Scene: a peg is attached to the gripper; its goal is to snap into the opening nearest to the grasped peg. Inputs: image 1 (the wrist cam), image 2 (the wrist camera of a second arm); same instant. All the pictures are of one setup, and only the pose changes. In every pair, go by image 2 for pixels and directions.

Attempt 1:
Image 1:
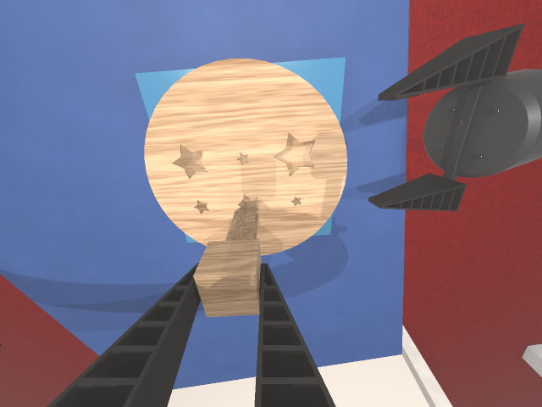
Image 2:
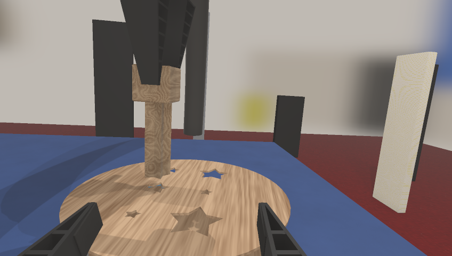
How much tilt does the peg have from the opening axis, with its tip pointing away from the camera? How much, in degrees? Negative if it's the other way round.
0

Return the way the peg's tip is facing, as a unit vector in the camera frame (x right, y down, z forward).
[-0.06, 0.98, 0.17]

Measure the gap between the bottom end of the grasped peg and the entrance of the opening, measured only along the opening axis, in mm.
13 mm

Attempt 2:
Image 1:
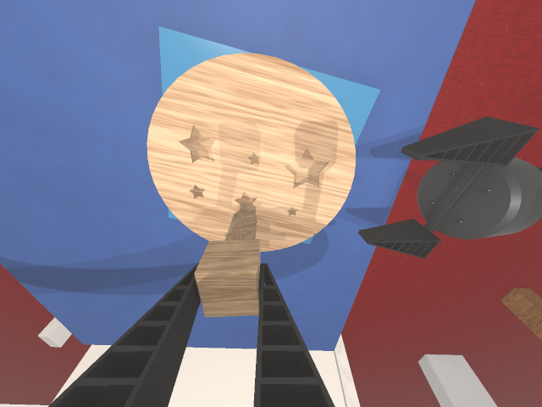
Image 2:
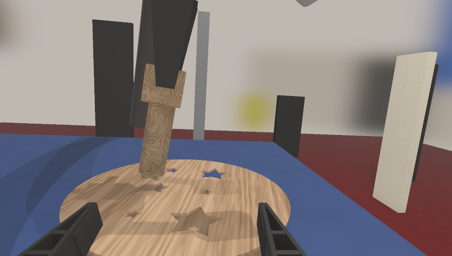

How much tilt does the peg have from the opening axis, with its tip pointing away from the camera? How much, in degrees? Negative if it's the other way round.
+3

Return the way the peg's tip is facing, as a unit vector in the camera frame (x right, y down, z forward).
[-0.20, 0.96, 0.18]

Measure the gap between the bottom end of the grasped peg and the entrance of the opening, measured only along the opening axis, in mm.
13 mm

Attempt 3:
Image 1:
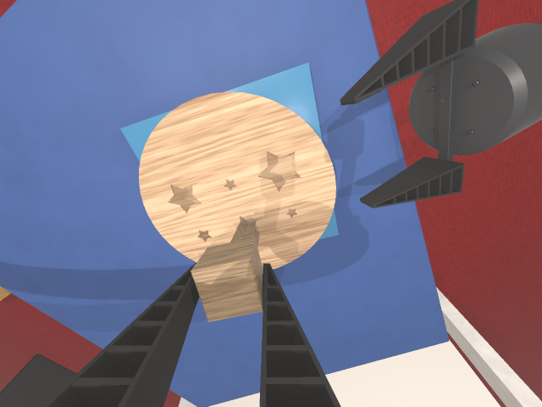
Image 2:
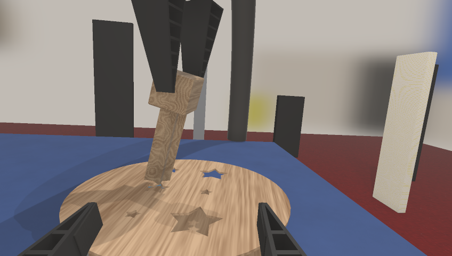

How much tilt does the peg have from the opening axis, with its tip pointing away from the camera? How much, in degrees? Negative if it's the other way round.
+8

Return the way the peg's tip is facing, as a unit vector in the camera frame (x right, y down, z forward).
[-0.28, 0.93, 0.25]

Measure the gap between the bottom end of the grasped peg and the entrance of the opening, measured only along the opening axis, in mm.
11 mm

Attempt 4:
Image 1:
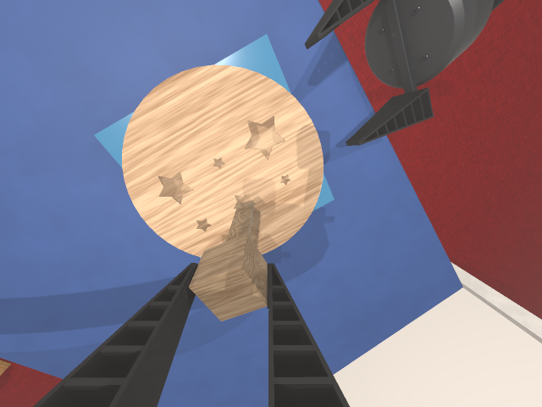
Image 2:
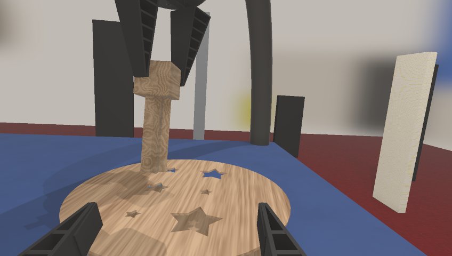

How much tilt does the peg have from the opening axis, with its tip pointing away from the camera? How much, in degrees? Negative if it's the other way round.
-10

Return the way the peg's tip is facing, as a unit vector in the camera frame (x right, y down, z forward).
[-0.07, 1.00, 0.00]

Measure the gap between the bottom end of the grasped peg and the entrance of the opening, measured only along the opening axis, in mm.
17 mm

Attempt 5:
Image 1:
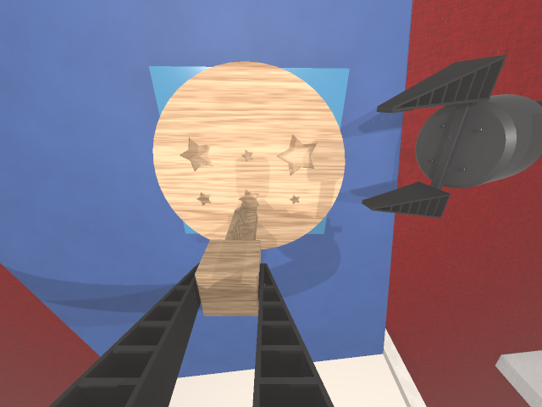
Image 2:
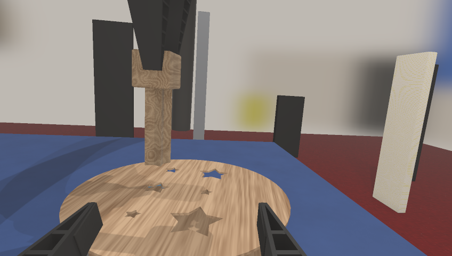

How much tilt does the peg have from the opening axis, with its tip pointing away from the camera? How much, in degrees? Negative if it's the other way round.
0

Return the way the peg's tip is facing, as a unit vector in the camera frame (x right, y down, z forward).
[-0.06, 0.98, 0.17]

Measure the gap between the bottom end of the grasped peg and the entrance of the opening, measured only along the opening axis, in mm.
25 mm
